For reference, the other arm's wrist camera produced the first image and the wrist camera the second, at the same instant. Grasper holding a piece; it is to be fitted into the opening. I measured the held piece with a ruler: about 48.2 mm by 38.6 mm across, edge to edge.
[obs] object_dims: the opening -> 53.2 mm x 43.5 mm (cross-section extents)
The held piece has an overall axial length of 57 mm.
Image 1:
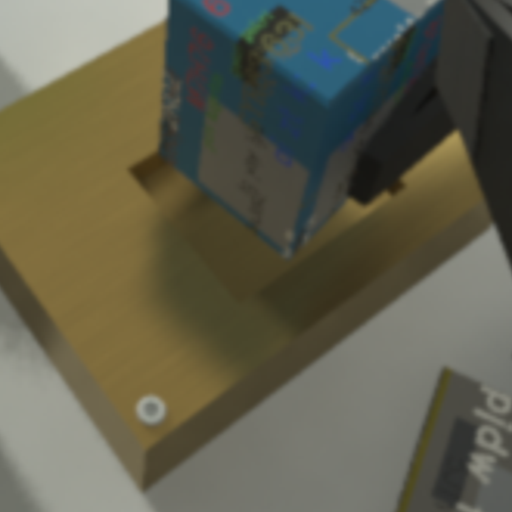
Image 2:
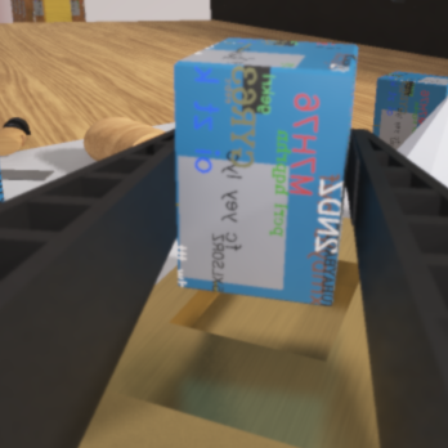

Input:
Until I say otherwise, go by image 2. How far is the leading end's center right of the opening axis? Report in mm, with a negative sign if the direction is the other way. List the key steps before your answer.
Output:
Leading end at (270, 253), opening at (277, 290)
Gap along the axis ≈ 13.7 mm
Pushed straight in, it lands at (268, 295)
Its miss has a component of 8.2 px left
Scale that way ≈ 3.37 px/mm
Offset = 8.2 / 3.37 = 2.4 mm
Final answer: -2.4
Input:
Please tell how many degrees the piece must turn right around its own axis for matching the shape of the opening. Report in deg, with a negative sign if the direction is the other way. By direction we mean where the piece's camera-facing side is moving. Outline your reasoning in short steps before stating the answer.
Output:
Across its leading end, its midline runs from (208, 246) to (334, 261)
Matched to the opening, that would run from (211, 241) to (332, 266)
So it's rolled about 10° right
Final answer: -10
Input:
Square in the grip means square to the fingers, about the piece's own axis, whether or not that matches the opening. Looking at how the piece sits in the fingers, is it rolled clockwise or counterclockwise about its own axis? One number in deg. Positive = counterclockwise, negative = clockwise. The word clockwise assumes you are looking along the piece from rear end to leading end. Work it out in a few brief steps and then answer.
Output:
Across its leading end, its midline runs from (208, 246) to (334, 261)
Square in the fingers, that would run from (206, 248) to (334, 258)
So it's rolled about 5° clockwise
Final answer: -5
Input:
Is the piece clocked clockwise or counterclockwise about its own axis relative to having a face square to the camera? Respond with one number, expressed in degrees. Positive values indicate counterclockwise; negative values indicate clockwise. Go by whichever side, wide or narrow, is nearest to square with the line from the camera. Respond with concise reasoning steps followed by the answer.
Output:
Across its leading end, its midline runs from (208, 246) to (334, 261)
Square to the camera, that would run from (206, 250) to (334, 256)
So it's rolled about 9° clockwise
Final answer: -9
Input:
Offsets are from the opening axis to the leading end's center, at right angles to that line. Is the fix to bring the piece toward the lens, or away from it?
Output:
Away from the lens, 2.7 mm.
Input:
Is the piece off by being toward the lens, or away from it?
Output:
Toward the lens, 2.7 mm.
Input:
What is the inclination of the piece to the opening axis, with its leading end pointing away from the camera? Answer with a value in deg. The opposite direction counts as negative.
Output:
1
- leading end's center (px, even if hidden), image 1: (288, 144)
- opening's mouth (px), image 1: (267, 177)
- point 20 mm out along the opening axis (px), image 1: (277, 132)
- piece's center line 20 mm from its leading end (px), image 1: (300, 93)
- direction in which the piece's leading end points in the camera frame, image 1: [-0.03, 0.63, 0.78]
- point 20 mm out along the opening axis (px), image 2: (279, 229)
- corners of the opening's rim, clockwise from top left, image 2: (243, 242), (366, 264), (326, 361), (168, 322)
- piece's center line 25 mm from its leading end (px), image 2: (273, 171)
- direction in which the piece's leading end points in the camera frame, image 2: [-0.03, 0.94, 0.34]
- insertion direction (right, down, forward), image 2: [-0.02, 0.94, 0.33]
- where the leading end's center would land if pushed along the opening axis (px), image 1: (281, 174)
